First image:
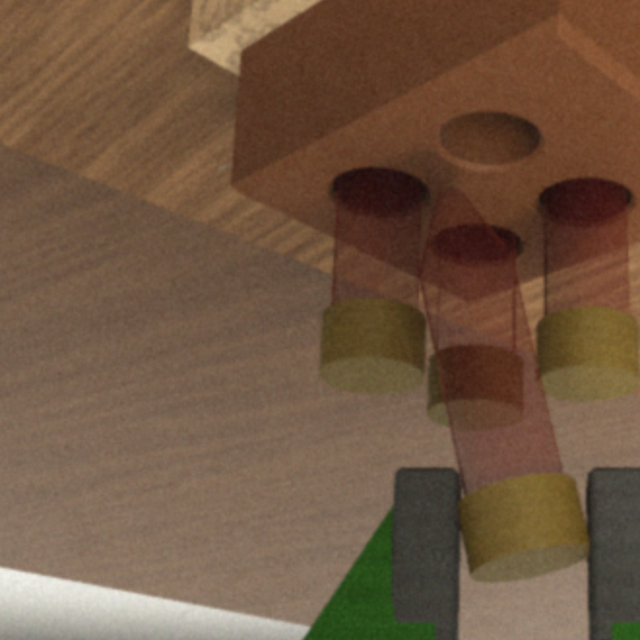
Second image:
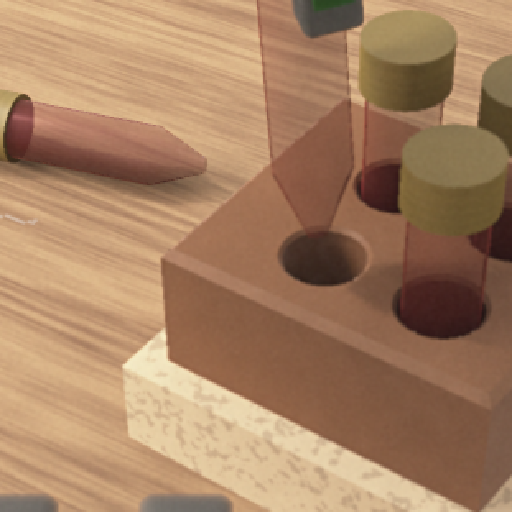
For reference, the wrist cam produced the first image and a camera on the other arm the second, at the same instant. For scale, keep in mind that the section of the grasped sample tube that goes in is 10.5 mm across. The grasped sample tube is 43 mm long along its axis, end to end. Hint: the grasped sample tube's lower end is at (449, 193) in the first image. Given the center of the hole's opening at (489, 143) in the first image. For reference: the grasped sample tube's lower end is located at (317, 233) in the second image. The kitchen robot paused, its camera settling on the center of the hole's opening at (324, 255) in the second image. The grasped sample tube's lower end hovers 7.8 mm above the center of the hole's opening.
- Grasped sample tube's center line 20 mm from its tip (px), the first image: (485, 355)
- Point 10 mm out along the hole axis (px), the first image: (489, 221)
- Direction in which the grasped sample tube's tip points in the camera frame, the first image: [-0.21, -0.93, 0.30]
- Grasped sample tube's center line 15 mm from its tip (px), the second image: (309, 127)
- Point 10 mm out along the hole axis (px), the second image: (326, 196)
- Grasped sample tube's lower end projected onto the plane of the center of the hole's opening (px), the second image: (316, 278)
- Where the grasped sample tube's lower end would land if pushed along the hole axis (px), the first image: (450, 131)

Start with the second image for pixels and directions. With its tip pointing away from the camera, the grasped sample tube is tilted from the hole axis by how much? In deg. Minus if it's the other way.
-11

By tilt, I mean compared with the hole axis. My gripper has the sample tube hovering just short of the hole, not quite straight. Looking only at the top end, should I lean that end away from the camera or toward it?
Toward the camera.

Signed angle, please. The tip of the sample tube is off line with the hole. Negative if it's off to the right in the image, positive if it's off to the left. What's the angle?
-5°

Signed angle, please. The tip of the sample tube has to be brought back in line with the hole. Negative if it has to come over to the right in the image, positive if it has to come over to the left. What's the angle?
5°

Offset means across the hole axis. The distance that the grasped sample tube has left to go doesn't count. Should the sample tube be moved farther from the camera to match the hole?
Yes
